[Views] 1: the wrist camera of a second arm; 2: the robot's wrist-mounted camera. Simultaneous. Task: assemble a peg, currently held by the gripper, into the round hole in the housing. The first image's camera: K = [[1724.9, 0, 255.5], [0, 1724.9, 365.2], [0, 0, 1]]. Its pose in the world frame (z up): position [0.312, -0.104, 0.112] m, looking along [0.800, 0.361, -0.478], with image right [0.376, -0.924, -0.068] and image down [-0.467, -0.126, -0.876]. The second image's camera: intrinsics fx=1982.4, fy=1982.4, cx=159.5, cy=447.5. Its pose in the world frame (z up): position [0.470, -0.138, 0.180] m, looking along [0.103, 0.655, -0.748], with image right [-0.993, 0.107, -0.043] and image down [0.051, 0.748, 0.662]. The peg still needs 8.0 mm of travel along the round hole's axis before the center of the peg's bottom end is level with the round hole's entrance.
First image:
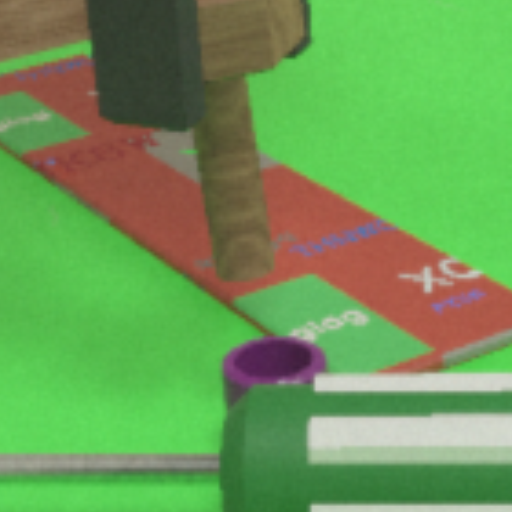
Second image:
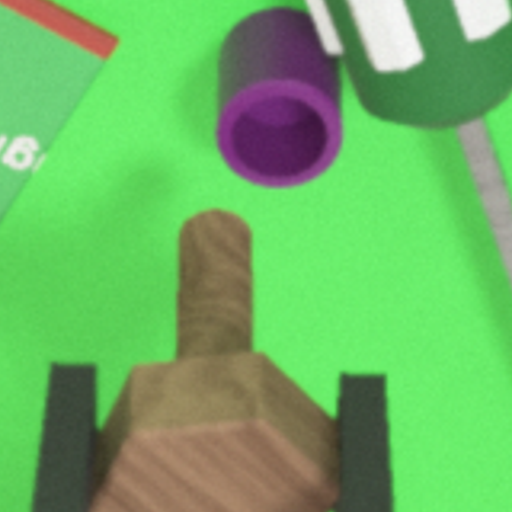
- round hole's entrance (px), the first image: [273, 359]
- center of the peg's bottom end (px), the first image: [245, 269]
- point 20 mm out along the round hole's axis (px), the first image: [262, 203]
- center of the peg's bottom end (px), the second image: [215, 237]
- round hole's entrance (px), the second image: [279, 137]
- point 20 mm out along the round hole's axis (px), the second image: [279, 258]
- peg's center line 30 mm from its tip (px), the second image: [214, 461]
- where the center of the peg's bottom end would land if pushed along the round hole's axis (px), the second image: [217, 190]
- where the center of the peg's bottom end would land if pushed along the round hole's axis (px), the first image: [250, 328]

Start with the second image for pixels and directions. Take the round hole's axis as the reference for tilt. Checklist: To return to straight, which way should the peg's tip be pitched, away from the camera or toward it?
The tip should be pitched 4° away from the camera.

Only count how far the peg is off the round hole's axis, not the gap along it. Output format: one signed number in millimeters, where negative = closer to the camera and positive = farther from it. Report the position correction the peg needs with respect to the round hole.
-6.3

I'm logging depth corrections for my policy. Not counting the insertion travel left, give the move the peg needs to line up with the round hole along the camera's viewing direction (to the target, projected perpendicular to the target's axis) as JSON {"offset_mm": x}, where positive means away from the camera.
{"offset_mm": -6.3}
